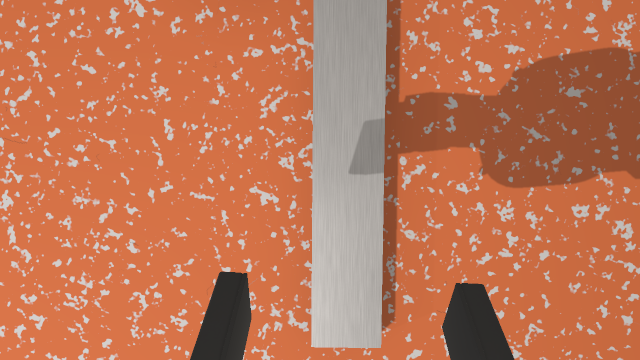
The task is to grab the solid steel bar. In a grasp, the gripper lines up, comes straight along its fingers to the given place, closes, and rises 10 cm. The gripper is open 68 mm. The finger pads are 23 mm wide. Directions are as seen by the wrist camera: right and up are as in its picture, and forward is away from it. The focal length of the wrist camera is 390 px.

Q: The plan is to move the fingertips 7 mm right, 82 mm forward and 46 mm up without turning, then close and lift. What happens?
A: It's held firmly, and lifts cleanly.

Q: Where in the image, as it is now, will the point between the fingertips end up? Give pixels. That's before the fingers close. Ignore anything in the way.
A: (350, 171)

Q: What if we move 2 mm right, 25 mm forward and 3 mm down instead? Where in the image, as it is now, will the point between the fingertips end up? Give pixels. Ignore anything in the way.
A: (349, 288)

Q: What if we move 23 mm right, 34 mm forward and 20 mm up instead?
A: (396, 230)
